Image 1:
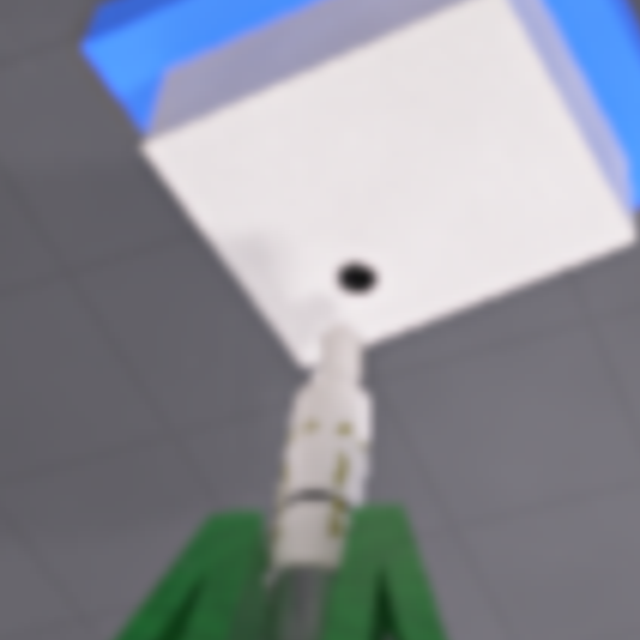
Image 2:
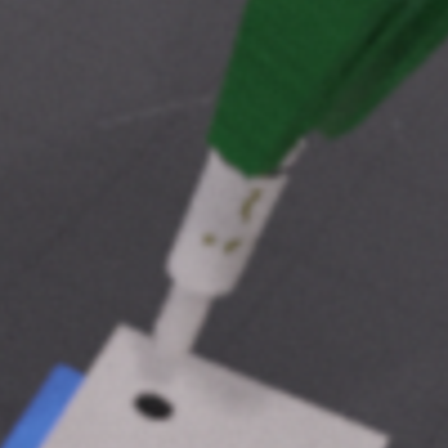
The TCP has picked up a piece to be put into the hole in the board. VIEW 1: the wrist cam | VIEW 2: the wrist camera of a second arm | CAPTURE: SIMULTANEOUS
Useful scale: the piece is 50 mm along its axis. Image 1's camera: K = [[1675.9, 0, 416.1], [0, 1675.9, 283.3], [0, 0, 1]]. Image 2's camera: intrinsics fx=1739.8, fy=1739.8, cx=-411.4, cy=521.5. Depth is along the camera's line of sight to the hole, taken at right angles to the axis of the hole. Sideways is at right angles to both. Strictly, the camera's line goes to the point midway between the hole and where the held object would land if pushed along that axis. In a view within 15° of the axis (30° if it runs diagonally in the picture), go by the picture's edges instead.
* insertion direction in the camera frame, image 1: [0.03, -0.62, 0.79]
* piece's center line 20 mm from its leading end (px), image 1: (324, 473)
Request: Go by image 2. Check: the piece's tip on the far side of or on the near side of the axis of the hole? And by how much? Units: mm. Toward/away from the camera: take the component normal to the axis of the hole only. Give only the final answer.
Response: 2 mm to the far side
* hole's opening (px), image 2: (153, 406)
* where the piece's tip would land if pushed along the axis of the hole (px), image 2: (149, 392)
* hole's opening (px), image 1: (356, 278)
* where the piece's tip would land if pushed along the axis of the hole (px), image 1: (346, 293)
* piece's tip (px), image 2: (167, 350)
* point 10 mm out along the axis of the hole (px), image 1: (350, 342)
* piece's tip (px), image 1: (342, 332)
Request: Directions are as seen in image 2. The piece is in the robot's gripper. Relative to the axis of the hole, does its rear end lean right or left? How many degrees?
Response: 1 deg right
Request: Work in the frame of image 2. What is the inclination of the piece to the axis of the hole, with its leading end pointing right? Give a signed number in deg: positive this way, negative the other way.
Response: -1
